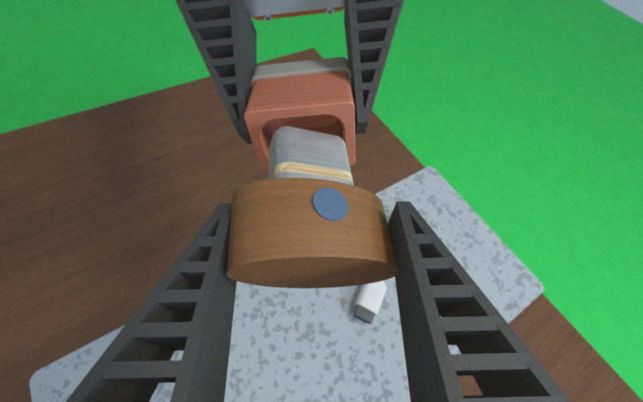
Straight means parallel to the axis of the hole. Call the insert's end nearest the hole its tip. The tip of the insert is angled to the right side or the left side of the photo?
It is angled to the left side.
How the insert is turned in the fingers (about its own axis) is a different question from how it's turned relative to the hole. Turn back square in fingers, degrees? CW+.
-20°
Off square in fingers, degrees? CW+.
+20°
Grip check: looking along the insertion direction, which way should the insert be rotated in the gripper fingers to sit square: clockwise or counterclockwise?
Counterclockwise
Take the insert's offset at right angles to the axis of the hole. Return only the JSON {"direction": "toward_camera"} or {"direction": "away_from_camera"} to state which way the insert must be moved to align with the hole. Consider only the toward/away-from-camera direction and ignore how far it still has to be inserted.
{"direction": "away_from_camera"}
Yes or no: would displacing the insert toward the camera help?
No
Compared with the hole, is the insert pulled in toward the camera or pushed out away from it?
Pulled in
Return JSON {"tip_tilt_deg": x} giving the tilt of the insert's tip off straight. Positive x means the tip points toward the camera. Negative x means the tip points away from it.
{"tip_tilt_deg": 10}
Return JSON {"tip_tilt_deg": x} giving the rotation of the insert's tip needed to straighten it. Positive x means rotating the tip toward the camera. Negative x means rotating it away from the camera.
{"tip_tilt_deg": -10}
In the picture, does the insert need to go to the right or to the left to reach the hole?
It needs to go to the left.
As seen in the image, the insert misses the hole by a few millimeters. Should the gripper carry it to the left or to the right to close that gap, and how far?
To the left, 1 mm
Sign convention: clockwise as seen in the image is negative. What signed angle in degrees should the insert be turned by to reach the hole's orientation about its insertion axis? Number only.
25
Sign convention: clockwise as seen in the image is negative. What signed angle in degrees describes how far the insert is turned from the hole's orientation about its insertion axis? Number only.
-25
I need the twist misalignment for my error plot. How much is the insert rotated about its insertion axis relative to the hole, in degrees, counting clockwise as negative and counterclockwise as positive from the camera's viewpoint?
-25°
